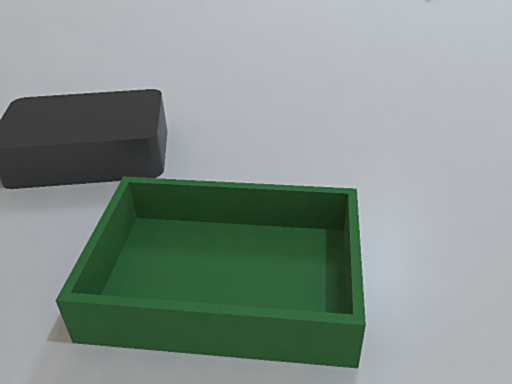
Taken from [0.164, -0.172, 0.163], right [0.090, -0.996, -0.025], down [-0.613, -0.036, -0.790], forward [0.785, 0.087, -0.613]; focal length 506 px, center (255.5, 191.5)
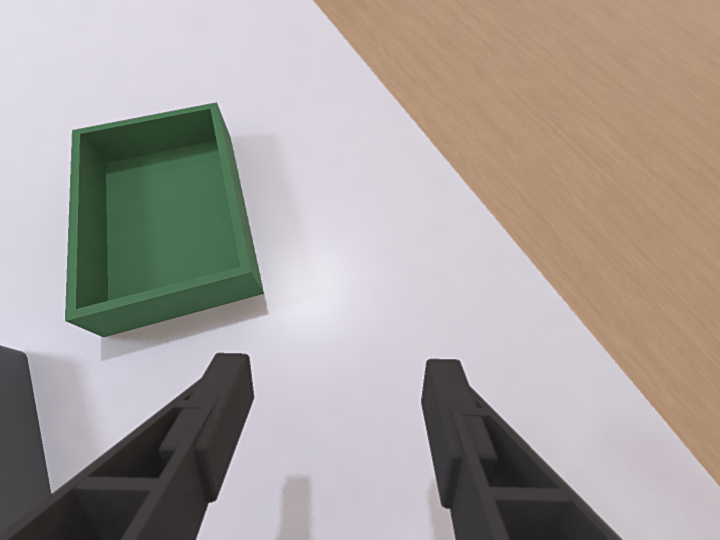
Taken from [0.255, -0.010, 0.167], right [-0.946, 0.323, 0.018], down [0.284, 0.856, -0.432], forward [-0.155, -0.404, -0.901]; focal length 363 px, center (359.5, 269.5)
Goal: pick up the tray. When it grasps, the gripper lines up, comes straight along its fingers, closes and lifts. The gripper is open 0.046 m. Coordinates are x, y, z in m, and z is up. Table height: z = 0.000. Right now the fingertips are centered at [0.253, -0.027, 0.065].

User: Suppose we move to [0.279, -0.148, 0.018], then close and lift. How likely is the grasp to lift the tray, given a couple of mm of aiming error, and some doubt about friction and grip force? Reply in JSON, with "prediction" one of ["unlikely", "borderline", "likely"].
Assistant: {"prediction": "likely"}

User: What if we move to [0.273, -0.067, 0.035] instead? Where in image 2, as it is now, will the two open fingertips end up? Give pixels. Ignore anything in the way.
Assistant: [200, 303] and [321, 306]

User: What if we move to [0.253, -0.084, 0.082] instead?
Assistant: [199, 177] and [356, 181]
